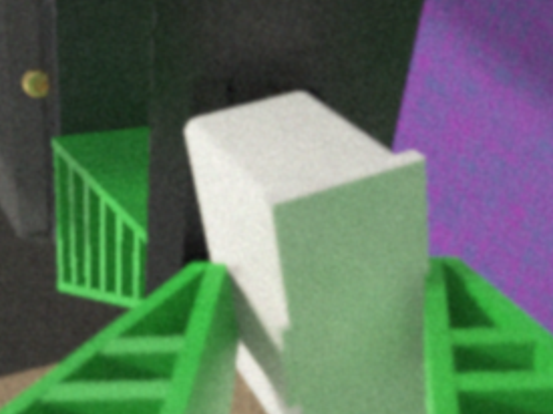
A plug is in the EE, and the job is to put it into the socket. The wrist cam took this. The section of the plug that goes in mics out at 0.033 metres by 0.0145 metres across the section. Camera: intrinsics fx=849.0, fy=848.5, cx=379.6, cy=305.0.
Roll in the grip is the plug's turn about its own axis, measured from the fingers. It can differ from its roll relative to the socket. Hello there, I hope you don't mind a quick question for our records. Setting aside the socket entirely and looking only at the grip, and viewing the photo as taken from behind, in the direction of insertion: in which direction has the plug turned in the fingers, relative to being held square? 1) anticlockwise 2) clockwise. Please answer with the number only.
1
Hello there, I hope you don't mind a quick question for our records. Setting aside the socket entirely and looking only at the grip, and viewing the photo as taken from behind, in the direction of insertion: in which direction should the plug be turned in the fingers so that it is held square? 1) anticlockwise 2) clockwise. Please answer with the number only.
2
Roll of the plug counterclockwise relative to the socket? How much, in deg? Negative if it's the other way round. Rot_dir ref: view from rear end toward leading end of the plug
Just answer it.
13.3
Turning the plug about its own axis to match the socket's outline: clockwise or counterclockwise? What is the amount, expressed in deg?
Clockwise, 13.3 degrees
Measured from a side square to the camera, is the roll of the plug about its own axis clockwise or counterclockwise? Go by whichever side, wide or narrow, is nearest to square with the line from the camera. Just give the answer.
Clockwise
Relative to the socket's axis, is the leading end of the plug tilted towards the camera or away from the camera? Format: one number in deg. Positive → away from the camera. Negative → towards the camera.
5.1
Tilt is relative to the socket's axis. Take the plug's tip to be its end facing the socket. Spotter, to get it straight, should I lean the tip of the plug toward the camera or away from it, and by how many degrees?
Toward the camera, 5.1°
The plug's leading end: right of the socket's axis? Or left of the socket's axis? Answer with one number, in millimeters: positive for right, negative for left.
2.2
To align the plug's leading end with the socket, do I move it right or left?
Left
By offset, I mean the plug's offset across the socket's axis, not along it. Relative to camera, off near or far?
Near
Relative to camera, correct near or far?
Far
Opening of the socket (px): [247, 208]
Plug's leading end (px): [268, 237]
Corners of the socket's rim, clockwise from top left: [193, 75], [326, 90], [290, 315], [179, 310]
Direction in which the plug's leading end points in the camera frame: [-0.48, -0.48, 0.73]
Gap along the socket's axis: 8.8 mm
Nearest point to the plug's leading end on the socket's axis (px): [251, 247]
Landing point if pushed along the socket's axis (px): [264, 198]
